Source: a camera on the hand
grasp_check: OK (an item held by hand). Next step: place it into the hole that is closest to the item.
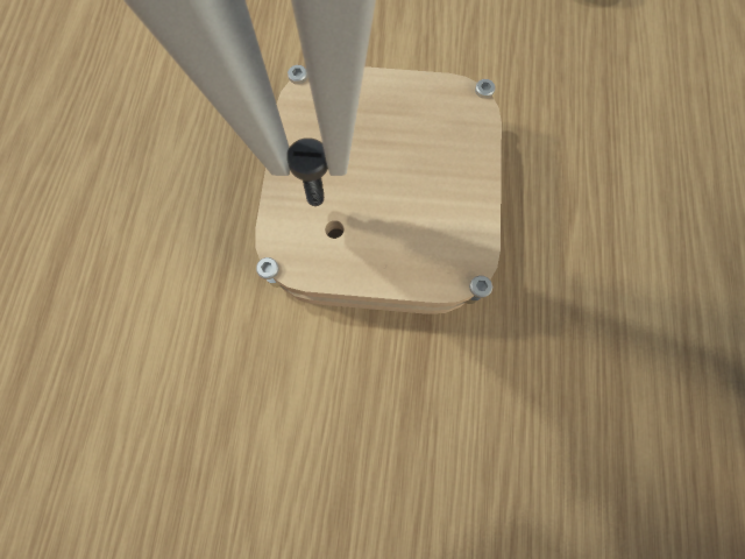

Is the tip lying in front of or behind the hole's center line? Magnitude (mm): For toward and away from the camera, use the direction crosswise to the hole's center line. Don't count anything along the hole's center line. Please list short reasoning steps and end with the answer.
Tip at (315, 198), hole at (334, 229)
Gap along the axis ≈ 7.9 mm
Pushed straight in, it lands at (318, 210)
Its miss has a component of 22.3 px away from the viewer
Scale that way ≈ 3.21 px/mm
Offset = 22.3 / 3.21 = 6.9 mm
Final answer: Behind, 6.9 mm
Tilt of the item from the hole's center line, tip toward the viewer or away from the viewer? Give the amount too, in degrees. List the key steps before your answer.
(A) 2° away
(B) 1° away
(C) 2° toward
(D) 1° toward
Tip at (315, 198)
20 mm back along its center line: (307, 157)
If it were straight, that would be at (304, 160)
The difference has a component of 3.0 px away from the viewer
At about 3.93 px/mm, that's 3.0 / 3.93 = 0.8 mm
Its top leans asin(0.8 / 20) = 2° that way, so its tip points toward the viewer
Final answer: C
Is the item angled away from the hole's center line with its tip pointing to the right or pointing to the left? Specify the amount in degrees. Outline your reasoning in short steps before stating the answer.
Tip at (315, 198)
20 mm back along its center line: (307, 157)
If it were straight, that would be at (304, 160)
The difference has a component of 3.9 px to the right
At about 4.4 px/mm, that's 3.9 / 4.4 = 0.9 mm
Its top leans asin(0.9 / 20) = 3° that way, so its tip points to the left
Final answer: Left, 3°
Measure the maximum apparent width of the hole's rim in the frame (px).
19 px
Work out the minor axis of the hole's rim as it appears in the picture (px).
18 px
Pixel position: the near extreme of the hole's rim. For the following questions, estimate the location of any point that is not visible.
(336, 238)
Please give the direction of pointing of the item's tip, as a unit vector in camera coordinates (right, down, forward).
[-0.03, 0.30, 0.95]
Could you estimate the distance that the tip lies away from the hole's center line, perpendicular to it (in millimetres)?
7.6 mm
